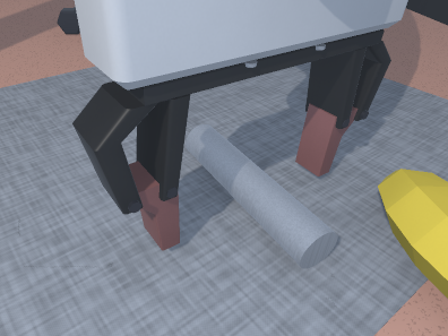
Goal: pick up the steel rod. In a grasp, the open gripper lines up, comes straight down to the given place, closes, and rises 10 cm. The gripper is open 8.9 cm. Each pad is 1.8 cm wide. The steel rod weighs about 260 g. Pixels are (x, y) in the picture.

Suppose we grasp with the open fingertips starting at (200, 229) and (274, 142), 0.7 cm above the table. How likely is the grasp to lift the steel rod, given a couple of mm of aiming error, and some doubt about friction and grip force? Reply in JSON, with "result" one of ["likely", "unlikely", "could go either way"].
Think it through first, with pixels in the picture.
Way in: clear.
The fingers overlap it by 1.3 cm from their tips.
Width at the pads: 3.1 cm
Once gripped, the pads press on it head-on.
Weight: about 260 g
Center of mass: (248, 184), 0.7 cm horizontally from the middle of where it's gripped
The pads can hold that.
Answer: {"result": "likely"}
